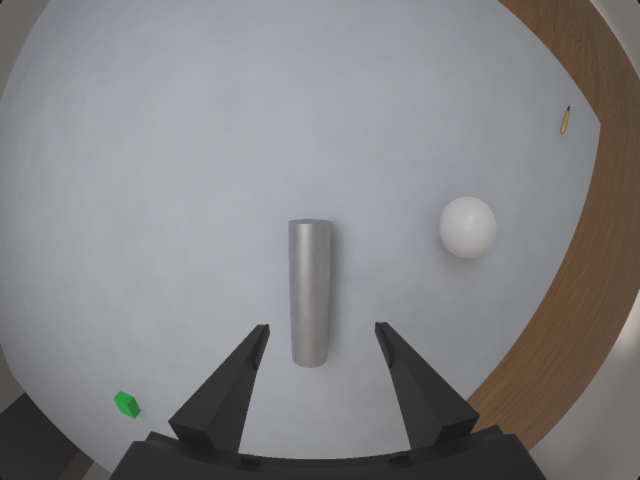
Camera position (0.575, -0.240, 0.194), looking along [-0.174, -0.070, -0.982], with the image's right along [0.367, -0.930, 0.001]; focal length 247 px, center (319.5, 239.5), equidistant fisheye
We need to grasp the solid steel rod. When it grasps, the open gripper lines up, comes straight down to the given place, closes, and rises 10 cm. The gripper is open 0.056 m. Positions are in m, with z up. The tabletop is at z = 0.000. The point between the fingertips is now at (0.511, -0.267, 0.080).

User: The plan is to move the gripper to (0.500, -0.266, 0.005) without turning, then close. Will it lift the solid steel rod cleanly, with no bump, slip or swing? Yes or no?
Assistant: Yes

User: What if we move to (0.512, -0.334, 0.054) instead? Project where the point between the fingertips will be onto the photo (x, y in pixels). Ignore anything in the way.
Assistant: (412, 334)

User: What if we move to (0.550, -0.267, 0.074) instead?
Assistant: (350, 260)

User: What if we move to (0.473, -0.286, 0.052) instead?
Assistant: (327, 359)

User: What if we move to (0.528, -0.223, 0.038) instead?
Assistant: (268, 251)

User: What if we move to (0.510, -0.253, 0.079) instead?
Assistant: (297, 320)

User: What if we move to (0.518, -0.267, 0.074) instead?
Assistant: (327, 312)

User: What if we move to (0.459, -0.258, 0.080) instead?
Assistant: (278, 387)
